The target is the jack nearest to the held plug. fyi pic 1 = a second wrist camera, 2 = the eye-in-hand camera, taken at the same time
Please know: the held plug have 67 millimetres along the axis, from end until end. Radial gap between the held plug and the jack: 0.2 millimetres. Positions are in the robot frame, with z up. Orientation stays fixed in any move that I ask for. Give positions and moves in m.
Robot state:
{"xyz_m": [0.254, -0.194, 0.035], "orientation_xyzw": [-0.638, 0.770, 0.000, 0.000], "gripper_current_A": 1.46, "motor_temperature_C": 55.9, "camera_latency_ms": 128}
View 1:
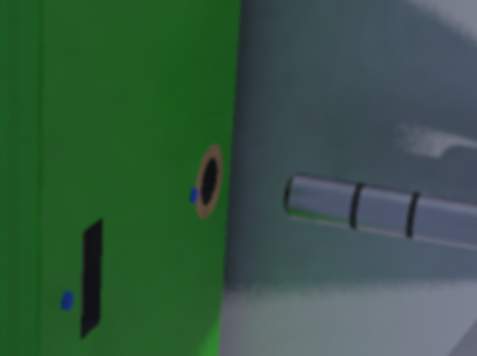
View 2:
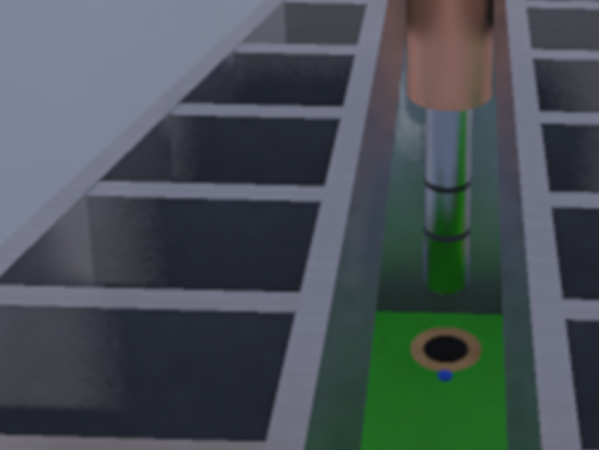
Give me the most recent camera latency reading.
128 ms
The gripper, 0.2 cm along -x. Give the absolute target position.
[0.252, -0.194, 0.035]
